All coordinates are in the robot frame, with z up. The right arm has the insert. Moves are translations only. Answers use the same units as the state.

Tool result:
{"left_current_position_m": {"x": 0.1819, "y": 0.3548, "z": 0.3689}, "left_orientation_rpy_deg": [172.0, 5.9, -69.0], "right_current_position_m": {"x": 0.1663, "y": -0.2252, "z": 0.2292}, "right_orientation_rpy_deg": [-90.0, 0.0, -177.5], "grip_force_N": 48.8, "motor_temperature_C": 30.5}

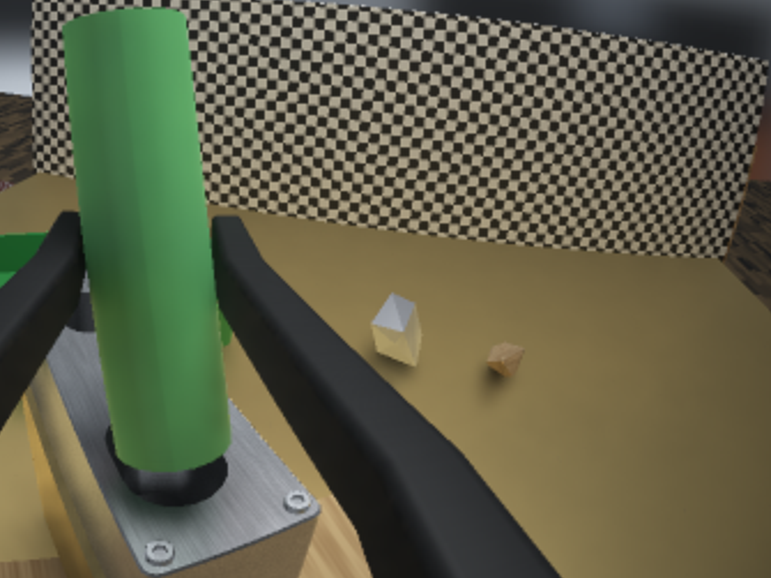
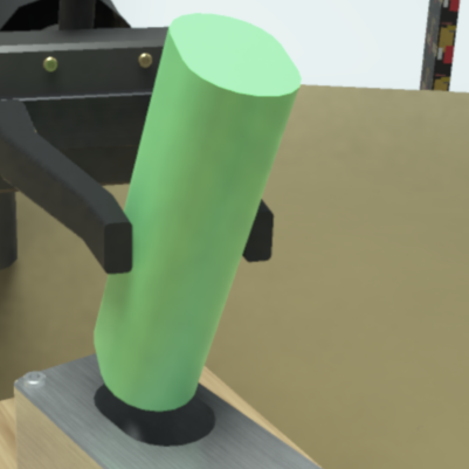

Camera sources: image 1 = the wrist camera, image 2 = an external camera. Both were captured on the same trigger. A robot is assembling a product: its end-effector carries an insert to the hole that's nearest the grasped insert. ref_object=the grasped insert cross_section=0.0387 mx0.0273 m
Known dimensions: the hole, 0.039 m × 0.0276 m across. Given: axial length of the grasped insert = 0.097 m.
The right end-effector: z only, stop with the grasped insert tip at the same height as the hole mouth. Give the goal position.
{"x": 0.1663, "y": -0.2252, "z": 0.2158}
